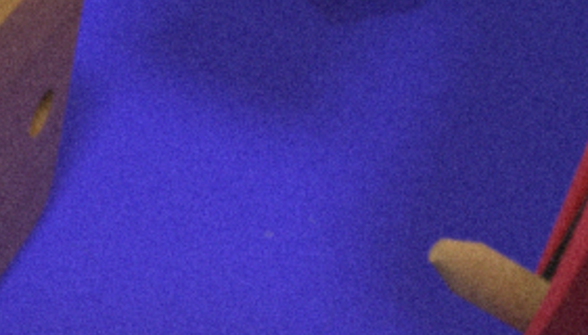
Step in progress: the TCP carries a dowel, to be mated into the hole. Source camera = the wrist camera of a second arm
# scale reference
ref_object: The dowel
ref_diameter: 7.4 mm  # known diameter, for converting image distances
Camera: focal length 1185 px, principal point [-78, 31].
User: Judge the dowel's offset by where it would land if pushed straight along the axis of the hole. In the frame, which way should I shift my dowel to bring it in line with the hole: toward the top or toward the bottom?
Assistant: bottom
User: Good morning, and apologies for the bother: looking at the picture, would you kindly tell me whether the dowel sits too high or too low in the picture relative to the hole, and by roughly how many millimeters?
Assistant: Too high, by 3.2 mm
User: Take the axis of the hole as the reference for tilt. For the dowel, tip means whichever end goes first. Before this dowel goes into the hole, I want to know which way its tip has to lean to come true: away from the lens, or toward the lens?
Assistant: Away from the lens
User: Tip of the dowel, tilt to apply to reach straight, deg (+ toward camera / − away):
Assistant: -18.7°
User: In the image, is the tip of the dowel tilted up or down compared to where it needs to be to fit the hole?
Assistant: up
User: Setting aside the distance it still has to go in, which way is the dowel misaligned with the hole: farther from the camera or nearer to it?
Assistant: Farther
